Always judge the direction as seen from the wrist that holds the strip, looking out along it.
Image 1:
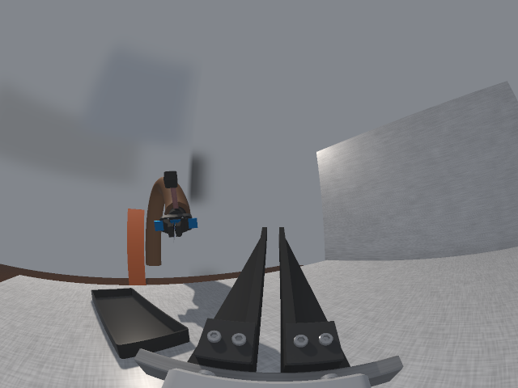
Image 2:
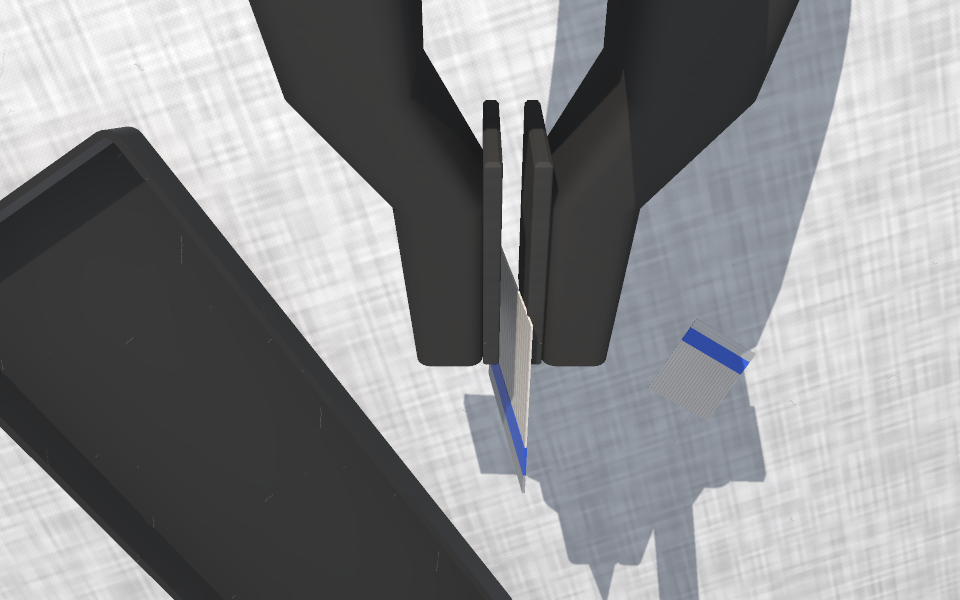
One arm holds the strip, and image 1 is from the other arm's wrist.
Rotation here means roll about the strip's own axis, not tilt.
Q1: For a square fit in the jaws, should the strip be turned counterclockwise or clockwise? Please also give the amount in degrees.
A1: 10° clockwise
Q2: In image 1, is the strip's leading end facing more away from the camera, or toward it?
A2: toward
